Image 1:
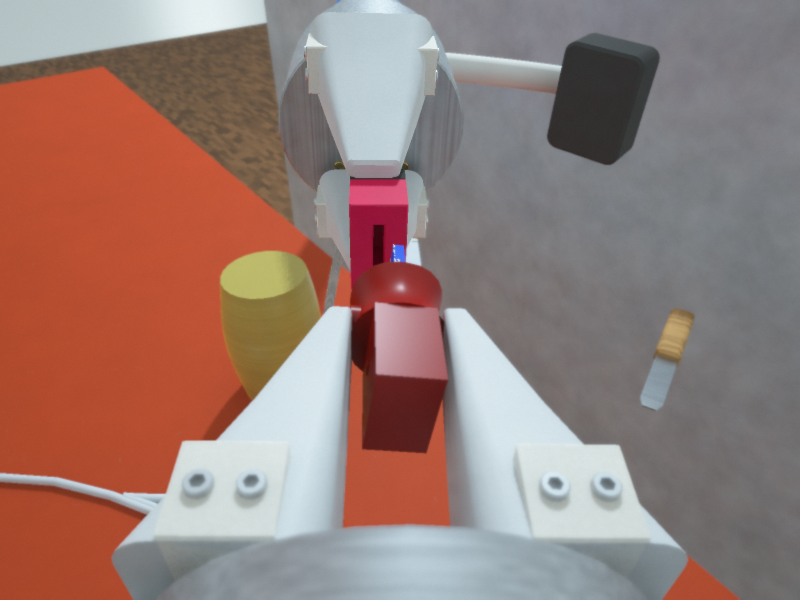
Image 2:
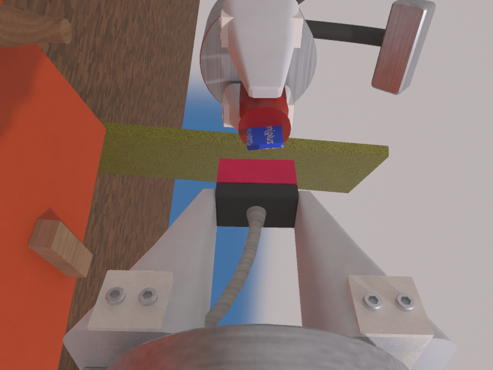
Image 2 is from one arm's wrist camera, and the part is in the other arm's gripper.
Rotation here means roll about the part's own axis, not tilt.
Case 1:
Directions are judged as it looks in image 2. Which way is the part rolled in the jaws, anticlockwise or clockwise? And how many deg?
7° anticlockwise

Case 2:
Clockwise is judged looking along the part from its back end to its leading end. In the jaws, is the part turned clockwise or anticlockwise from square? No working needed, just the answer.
clockwise
